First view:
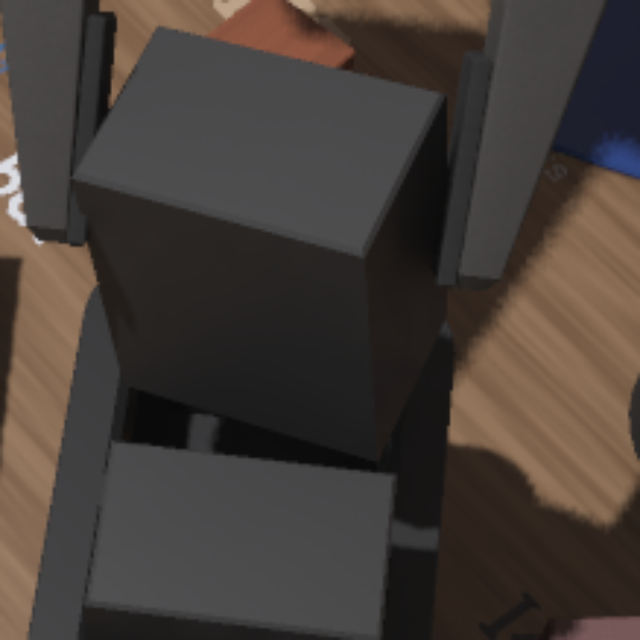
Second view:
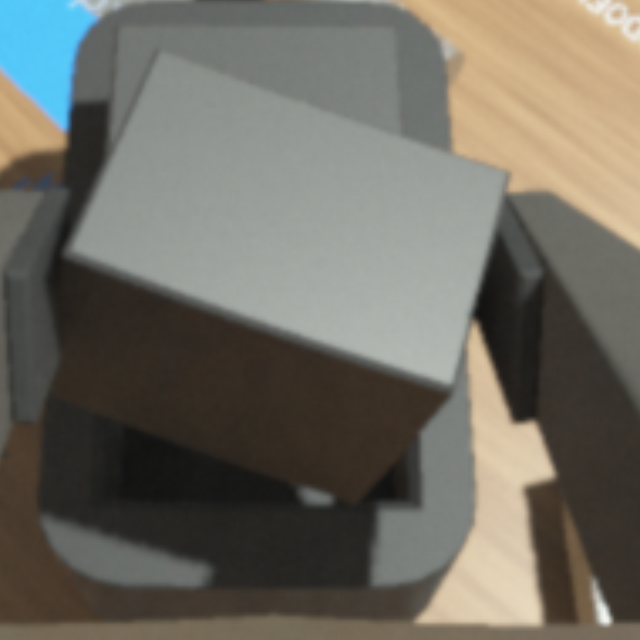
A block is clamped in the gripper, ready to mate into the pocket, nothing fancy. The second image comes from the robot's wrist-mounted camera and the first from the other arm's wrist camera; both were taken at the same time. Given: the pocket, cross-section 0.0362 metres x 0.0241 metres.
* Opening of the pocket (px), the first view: (259, 406)
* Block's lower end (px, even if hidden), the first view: (284, 353)
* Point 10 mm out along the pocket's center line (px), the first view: (265, 362)
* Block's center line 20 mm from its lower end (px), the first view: (271, 252)
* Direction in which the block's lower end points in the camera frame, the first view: [0.16, 0.40, 0.90]
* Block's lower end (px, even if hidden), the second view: (234, 362)
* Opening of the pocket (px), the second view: (256, 405)
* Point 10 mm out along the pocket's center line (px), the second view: (255, 380)
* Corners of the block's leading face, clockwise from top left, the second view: (126, 229), (403, 327), (351, 499), (55, 393)
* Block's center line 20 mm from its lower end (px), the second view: (262, 297)
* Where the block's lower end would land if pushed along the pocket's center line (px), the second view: (237, 399)
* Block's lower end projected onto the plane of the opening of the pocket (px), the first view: (275, 413)
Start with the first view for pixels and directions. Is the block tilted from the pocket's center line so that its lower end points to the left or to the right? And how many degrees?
Right, 9°
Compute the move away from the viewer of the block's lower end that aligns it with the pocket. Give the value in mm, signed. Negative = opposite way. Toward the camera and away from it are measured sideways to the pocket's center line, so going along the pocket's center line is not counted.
1
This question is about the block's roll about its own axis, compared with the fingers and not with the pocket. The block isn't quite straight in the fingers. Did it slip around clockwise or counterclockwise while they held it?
It slipped around clockwise, 18 degrees.
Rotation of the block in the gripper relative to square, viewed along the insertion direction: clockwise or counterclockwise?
Clockwise
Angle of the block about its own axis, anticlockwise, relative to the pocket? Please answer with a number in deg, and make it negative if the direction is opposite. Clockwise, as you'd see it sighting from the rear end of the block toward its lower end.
-18
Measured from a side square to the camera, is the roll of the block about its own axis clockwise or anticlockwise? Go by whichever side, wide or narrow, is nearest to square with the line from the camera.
Clockwise
